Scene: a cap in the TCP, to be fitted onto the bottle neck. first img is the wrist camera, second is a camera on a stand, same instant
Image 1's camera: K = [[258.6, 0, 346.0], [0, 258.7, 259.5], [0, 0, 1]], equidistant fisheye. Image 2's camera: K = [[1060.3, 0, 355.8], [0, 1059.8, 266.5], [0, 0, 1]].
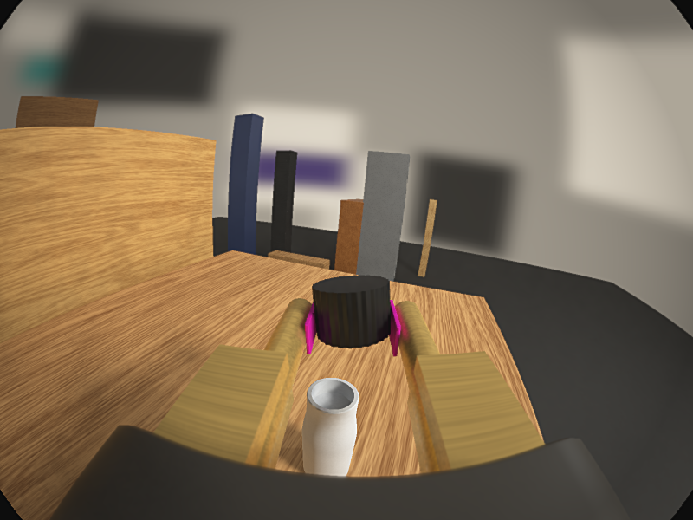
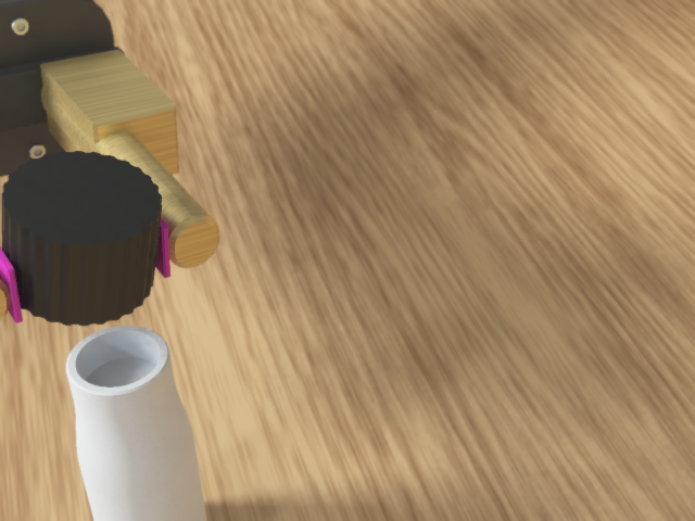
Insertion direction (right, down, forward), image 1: [-0.09, 0.96, 0.27]

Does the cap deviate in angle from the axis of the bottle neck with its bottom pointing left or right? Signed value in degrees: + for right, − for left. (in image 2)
-11

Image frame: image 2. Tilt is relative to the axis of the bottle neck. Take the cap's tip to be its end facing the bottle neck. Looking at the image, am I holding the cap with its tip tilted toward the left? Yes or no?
Yes
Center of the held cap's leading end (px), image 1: (353, 331)
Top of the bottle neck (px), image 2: (118, 357)
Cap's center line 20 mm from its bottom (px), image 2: (82, 207)

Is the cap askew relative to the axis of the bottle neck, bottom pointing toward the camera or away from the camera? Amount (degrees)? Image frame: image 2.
Away, 6°

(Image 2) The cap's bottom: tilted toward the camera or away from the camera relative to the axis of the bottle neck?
Away
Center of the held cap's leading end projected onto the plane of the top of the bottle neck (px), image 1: (346, 386)
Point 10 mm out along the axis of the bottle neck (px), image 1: (334, 380)
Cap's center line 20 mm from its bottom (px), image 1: (351, 290)
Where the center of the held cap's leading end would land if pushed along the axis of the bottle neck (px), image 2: (103, 383)
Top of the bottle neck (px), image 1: (333, 394)

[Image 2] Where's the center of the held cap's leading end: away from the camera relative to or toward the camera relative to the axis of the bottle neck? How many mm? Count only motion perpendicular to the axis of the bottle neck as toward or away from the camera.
Toward, 8 mm

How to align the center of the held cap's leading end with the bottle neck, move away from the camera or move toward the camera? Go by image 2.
Away
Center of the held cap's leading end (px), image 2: (79, 275)

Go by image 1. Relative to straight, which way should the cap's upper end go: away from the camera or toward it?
Its upper end should go toward the camera.

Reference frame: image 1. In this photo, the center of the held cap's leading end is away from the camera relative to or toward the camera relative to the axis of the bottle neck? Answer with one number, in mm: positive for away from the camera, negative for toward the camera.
7

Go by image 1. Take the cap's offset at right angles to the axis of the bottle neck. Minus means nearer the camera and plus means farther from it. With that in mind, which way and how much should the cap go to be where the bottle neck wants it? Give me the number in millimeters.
-7 mm
